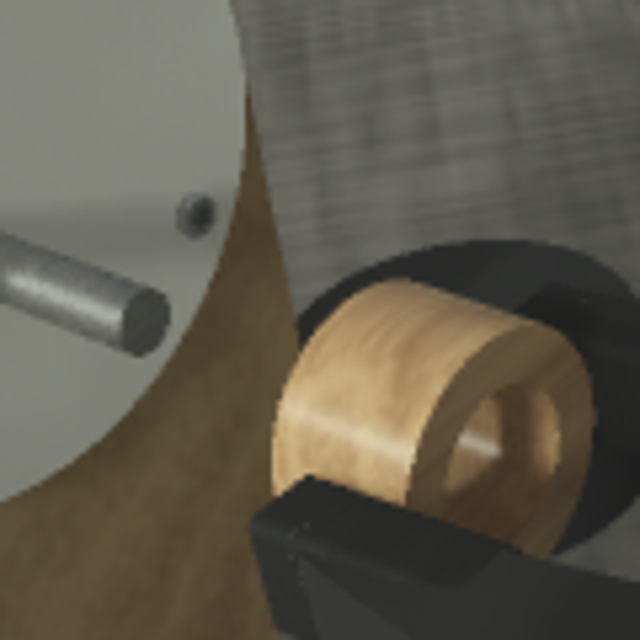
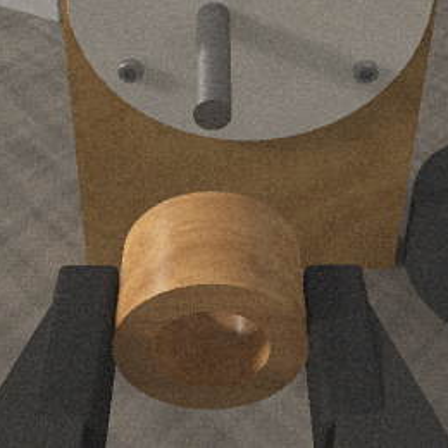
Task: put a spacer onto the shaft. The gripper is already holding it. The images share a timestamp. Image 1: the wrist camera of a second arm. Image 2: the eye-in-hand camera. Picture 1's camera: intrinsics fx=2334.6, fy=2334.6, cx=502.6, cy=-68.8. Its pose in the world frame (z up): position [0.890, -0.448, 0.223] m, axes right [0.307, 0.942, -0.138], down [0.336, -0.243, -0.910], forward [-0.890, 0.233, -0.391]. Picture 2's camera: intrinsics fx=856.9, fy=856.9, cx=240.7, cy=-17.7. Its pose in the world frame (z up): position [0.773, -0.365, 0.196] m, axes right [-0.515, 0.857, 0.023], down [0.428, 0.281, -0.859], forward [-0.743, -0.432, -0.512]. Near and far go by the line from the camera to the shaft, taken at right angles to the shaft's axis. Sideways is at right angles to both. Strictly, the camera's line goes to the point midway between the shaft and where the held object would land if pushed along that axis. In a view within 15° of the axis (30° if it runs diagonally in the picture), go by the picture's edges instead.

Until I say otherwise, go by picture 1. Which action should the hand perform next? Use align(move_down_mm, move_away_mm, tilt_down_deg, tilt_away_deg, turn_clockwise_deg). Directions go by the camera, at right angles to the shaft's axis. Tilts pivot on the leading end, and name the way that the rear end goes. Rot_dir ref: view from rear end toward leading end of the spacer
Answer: align(-0.5, -0.6, 0, 0, 0)
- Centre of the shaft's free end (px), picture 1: (145, 322)
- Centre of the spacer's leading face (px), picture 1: (370, 416)
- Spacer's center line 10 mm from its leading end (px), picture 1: (443, 444)
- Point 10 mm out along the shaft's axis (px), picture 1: (206, 346)
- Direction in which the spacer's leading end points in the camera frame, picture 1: [-0.76, -0.15, 0.63]
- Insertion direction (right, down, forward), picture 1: [-0.76, -0.15, 0.63]
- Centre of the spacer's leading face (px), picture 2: (211, 254)
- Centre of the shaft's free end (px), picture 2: (212, 115)
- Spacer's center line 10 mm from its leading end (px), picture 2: (211, 305)
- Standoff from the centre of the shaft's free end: 34.0 mm
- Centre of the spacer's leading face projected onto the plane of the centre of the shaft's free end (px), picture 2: (212, 118)
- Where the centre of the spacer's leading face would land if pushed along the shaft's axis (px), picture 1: (146, 329)
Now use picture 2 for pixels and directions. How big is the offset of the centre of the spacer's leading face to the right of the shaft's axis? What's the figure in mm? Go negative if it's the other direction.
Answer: 0.0
